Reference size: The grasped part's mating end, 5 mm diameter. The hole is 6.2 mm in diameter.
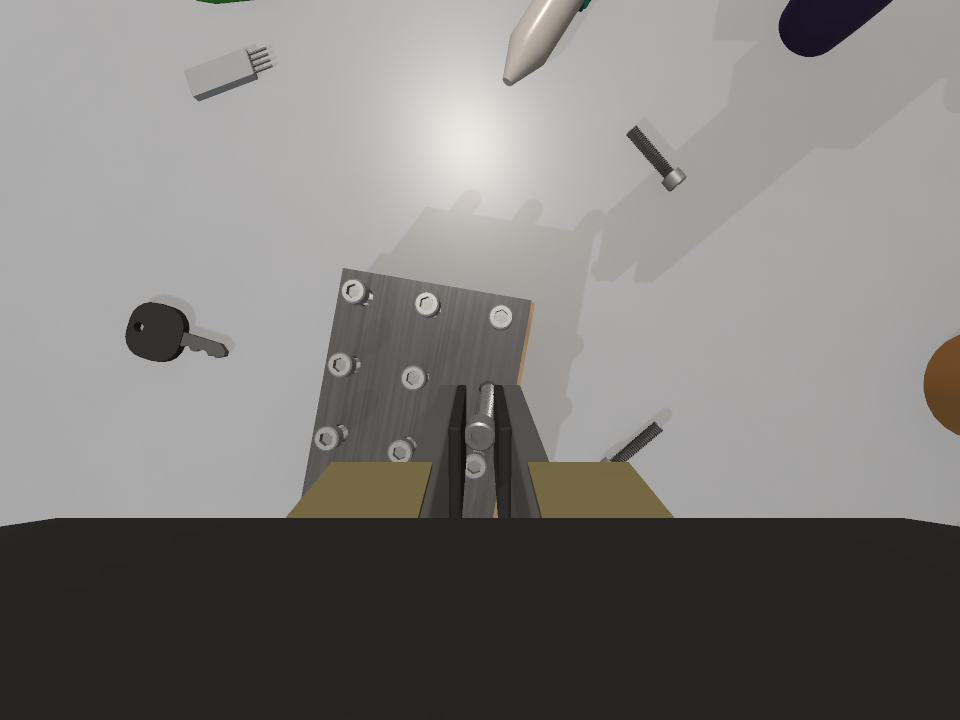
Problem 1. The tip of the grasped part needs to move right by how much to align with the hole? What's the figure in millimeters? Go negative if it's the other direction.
-0.5
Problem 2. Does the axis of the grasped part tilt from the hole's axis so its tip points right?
Yes
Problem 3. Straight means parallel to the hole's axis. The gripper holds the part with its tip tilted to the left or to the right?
The tip is tilted to the right.
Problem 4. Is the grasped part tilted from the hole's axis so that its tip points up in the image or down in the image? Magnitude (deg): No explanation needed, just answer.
Up, 20.8°
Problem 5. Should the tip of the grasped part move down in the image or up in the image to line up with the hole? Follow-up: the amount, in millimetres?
Down, 0.3 mm
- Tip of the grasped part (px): [489, 391]
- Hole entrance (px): [488, 389]
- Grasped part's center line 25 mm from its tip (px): [480, 432]
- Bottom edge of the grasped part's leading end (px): [489, 398]
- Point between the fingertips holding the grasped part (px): [480, 422]
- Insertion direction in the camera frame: [0.04, 0.02, 1.00]
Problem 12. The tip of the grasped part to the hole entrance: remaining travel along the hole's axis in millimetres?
Can't tell exactly when looking along the axis: about 10 to 26 mm. A look from the side would settle it.
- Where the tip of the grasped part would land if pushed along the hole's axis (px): [490, 388]
